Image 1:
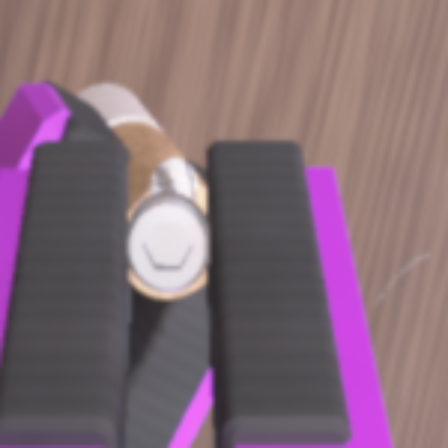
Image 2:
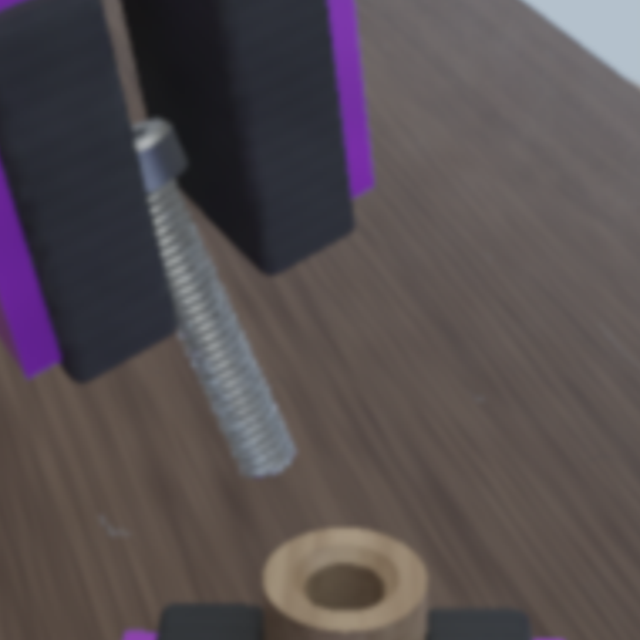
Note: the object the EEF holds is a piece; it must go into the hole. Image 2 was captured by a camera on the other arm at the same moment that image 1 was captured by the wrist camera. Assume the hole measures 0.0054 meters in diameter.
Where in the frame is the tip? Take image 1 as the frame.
(174, 181)
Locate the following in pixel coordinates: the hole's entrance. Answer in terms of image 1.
(174, 239)
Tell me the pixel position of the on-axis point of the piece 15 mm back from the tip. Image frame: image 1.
(170, 217)
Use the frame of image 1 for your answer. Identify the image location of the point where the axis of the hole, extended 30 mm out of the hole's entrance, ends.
(300, 427)
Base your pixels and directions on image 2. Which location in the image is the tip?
(269, 462)
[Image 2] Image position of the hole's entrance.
(345, 576)
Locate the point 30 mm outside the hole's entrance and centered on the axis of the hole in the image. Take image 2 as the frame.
(351, 138)
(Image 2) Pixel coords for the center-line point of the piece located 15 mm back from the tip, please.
(182, 270)
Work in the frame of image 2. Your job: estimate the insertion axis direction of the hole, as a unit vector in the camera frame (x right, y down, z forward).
[-0.01, 0.97, 0.25]
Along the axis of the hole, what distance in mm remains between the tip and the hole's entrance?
4.9 mm
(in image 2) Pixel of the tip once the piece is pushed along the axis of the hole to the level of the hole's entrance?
(269, 525)
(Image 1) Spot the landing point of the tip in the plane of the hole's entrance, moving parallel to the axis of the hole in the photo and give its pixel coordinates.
(158, 160)
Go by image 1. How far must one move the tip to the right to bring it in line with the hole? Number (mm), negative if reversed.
1.5
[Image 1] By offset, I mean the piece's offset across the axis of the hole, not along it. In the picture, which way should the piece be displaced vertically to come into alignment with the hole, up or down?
Down
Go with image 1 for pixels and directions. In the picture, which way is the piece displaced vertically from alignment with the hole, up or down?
Up
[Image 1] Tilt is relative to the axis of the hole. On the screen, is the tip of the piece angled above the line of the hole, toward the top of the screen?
No
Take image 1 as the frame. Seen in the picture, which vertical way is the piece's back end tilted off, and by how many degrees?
Up, 12°
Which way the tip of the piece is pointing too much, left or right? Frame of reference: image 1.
It points too much to the right.
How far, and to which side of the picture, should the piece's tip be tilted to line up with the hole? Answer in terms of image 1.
18° to the left
